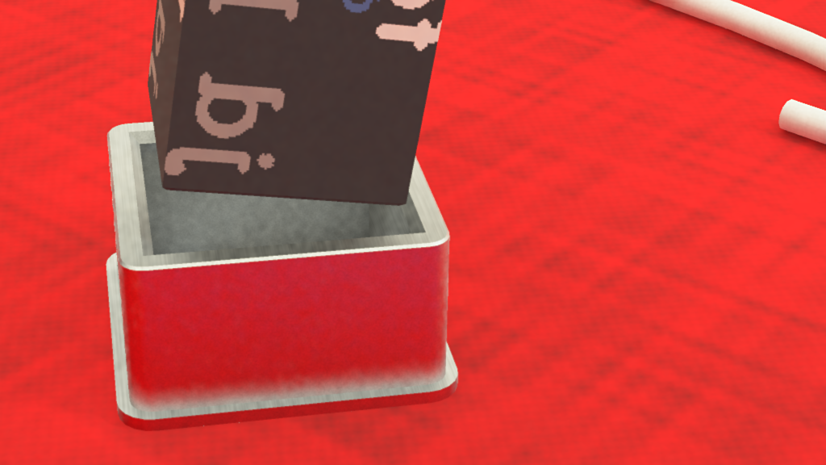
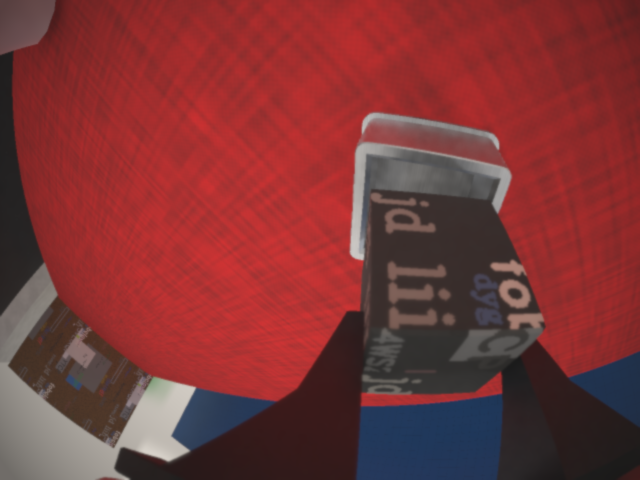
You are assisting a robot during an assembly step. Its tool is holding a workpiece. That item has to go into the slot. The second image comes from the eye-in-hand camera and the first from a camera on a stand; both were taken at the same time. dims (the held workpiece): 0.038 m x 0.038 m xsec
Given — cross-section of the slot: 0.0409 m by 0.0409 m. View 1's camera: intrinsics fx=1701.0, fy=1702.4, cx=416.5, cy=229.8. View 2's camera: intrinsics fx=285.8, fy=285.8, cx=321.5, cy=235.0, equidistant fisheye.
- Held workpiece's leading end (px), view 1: [270, 146]
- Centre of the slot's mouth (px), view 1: [269, 179]
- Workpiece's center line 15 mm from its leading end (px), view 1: [283, 61]
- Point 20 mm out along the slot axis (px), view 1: [266, 68]
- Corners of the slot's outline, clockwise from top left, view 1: [138, 135], [369, 119], [413, 228], [153, 249]
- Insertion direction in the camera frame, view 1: [-0.02, 0.87, 0.49]
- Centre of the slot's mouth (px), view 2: [423, 220]
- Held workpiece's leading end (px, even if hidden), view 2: [421, 239]
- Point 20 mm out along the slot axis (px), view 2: [421, 260]
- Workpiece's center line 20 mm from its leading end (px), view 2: [429, 286]
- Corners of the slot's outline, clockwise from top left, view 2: [371, 158], [494, 181], [460, 269], [362, 251]
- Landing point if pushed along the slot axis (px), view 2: [421, 226]
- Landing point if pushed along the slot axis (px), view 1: [271, 186]

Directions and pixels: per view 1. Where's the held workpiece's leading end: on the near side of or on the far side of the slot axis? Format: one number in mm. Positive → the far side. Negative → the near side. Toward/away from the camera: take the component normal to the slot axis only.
-2.6

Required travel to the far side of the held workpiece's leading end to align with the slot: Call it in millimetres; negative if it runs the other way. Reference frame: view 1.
2.6

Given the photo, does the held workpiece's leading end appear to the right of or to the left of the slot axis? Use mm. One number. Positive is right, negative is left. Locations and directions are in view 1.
0.4

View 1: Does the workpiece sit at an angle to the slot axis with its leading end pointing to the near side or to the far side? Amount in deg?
1° to the near side

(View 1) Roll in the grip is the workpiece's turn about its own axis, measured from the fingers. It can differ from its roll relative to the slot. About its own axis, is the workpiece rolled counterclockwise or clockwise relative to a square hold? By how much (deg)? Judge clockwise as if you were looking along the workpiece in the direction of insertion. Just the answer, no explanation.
0°

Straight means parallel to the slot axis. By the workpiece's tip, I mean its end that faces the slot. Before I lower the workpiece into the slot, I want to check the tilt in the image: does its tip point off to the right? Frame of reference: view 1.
No
